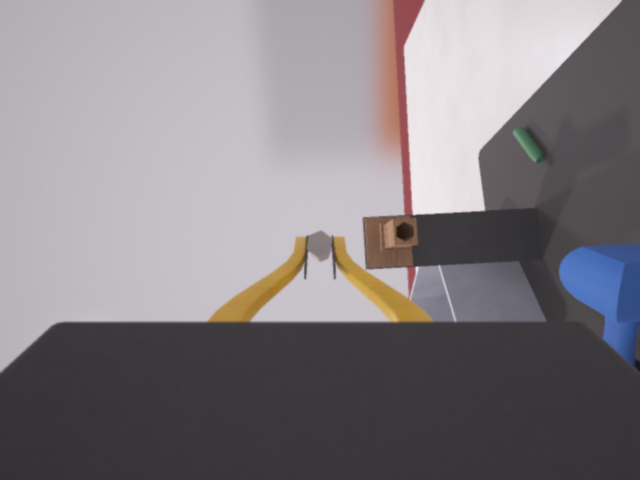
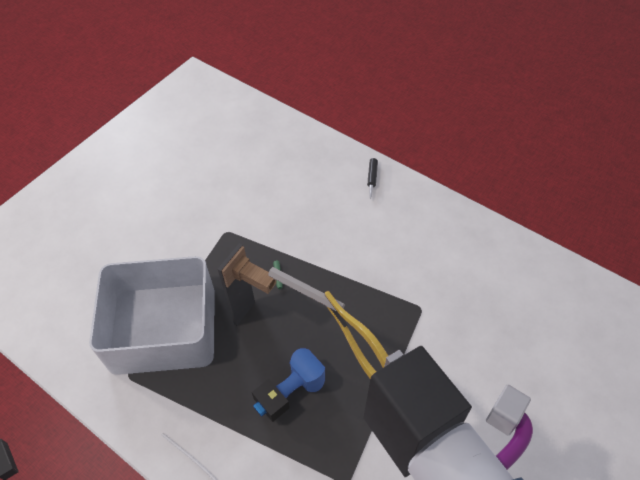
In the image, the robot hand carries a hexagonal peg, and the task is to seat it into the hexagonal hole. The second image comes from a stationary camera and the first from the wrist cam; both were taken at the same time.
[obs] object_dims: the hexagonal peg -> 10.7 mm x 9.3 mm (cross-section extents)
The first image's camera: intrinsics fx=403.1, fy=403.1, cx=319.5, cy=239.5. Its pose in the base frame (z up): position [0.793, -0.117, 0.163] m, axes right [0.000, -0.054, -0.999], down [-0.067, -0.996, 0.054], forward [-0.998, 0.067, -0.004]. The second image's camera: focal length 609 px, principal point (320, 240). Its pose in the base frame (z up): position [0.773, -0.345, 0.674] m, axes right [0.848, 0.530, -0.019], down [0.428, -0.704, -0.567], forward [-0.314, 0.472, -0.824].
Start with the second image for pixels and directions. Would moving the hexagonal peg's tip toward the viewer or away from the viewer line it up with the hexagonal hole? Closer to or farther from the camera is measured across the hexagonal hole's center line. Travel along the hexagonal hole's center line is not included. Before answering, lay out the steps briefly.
The second image: tip at (271, 271), hexagonal hole at (271, 285)
The first image: tip at (321, 253), hexagonal hole at (405, 231)
Let g be the gap along the axis, d the offset away from the second image's camera, and s the offset downward in the second image
s ≈ -11.7 mm
In the second image it looks -7.0 mm out along the axis: 0.94 g + 0.35 d = -7.0
In the first image it looks -49.4 mm out along the axis: 0.22 g + 0.97 d + 0.08 s = -49.4
Solving: g = 12.2 mm, d = -52.7 mm
Final answer: Away
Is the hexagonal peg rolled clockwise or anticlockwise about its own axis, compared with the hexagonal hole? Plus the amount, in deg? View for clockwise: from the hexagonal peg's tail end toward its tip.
Clockwise, 10°
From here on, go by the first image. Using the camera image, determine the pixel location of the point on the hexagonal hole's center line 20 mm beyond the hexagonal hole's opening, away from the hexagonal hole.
(412, 228)
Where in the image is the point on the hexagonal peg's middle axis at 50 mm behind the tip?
(320, 248)
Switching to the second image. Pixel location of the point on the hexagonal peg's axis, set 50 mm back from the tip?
(314, 294)
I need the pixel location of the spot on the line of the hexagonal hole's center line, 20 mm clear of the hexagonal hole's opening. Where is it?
(287, 293)
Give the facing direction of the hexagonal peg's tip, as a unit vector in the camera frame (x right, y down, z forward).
[-0.85, -0.41, 0.32]
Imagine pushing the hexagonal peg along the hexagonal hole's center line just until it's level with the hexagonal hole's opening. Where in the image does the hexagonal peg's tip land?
(261, 266)
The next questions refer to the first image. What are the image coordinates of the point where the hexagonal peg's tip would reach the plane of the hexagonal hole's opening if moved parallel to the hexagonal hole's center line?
(321, 253)
